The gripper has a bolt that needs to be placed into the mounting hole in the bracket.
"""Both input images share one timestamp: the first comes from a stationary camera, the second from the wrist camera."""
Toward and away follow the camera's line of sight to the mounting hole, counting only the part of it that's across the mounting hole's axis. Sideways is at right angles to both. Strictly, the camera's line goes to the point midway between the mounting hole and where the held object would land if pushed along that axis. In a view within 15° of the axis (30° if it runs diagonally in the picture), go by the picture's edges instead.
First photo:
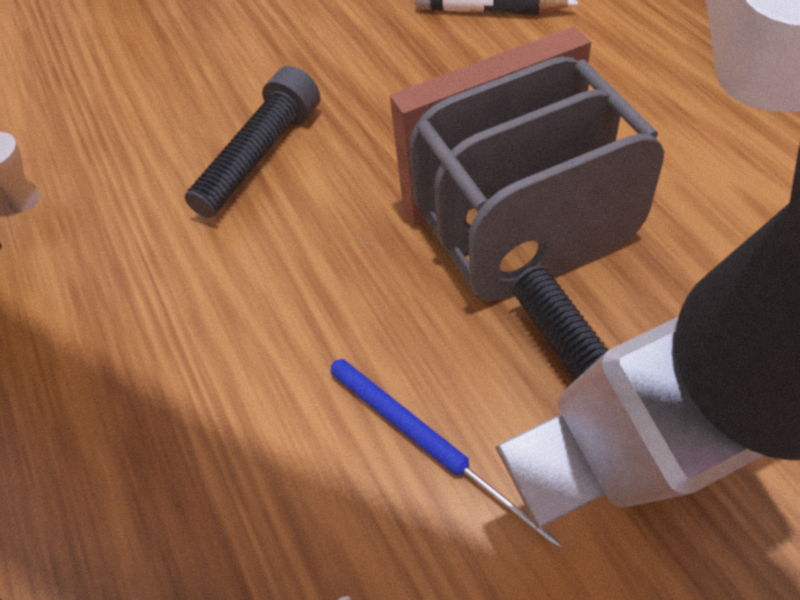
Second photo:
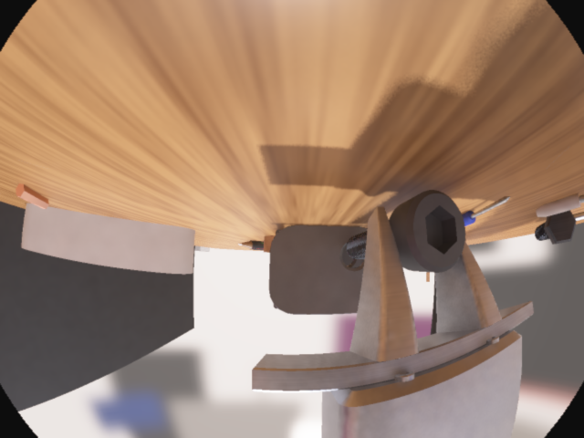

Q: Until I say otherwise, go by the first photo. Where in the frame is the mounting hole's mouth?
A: x=522, y=261

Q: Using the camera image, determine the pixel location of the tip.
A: x=529, y=279

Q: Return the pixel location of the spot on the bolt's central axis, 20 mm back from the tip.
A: x=557, y=318

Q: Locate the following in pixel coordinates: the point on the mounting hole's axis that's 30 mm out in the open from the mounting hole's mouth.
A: x=565, y=320

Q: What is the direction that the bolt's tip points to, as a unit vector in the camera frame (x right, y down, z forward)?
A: [-0.42, -0.72, 0.56]

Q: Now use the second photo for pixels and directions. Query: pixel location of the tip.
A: x=357, y=247

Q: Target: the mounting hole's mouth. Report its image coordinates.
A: x=354, y=255

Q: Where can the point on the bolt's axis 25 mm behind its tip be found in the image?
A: x=370, y=244

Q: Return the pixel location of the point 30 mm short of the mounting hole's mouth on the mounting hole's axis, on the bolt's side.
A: x=371, y=254

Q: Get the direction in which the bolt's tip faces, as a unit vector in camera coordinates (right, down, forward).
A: [0.00, 0.19, 0.98]

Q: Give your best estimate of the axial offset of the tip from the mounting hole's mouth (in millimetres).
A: 5

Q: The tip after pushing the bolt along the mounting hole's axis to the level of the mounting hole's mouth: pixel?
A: x=354, y=247

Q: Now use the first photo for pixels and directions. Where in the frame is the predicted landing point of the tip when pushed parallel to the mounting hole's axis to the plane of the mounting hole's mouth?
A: x=521, y=270

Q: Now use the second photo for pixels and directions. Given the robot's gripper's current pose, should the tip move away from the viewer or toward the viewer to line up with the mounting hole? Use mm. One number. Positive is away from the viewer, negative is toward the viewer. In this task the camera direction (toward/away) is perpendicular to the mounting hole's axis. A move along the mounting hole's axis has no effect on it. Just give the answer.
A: 0

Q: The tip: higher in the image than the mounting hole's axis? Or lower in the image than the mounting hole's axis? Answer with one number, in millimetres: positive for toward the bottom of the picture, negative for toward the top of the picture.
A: -5

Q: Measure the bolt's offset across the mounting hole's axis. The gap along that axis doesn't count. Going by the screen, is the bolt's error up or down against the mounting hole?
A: The error is up on the screen.
